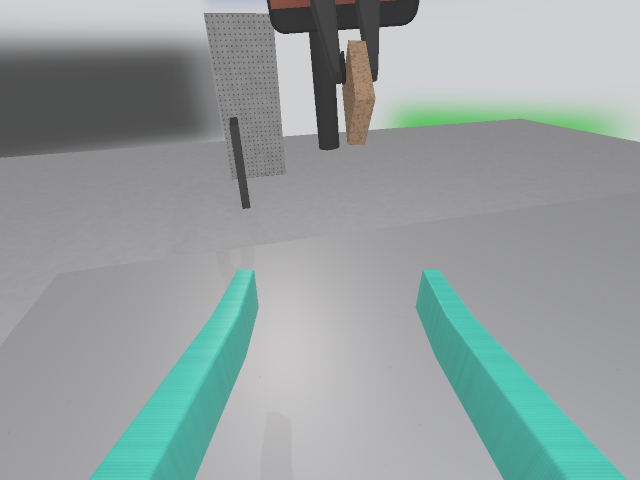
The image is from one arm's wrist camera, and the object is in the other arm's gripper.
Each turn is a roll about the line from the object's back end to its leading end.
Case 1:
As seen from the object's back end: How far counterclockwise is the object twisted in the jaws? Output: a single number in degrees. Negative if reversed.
6.2
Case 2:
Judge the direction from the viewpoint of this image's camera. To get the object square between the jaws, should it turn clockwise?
No
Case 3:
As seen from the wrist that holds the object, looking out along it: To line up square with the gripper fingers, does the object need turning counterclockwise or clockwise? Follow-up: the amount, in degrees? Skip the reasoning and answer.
6.2 degrees clockwise
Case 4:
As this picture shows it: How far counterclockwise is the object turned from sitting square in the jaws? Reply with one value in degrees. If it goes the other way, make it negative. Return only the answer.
-6.2
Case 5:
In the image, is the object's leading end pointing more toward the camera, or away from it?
Toward
